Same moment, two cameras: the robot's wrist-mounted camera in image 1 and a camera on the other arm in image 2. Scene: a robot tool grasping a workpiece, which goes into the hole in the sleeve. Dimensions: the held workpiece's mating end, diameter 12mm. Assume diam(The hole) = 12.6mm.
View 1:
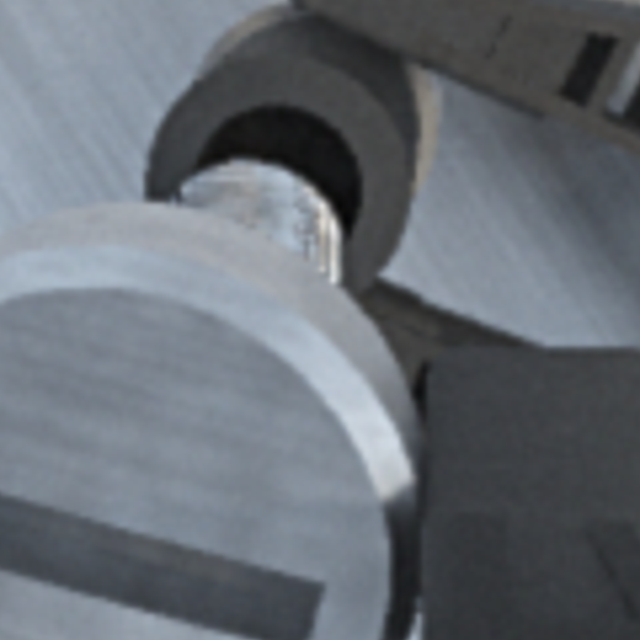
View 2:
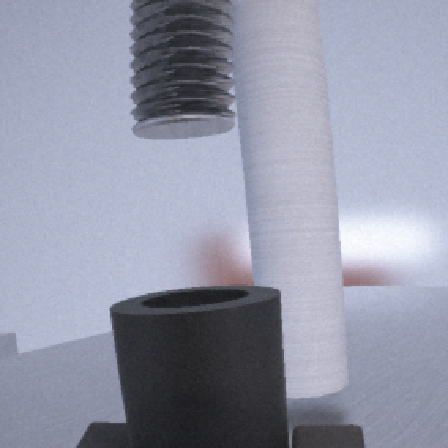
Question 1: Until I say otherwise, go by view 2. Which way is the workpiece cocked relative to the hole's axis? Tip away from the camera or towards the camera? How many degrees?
1 degree away
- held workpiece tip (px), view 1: (248, 252)
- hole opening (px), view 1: (277, 189)
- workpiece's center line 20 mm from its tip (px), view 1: (205, 344)
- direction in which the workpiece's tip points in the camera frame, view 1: [-0.02, -0.21, 0.98]
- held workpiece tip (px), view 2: (184, 131)
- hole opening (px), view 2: (194, 297)
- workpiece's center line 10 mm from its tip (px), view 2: (182, 48)
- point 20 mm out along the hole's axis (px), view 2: (184, 123)
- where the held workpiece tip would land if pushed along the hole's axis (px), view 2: (194, 297)
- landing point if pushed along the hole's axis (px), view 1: (280, 191)
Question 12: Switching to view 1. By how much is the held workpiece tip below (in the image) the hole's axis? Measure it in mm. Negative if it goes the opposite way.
0.1
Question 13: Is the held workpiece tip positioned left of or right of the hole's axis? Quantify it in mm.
0.2 mm right
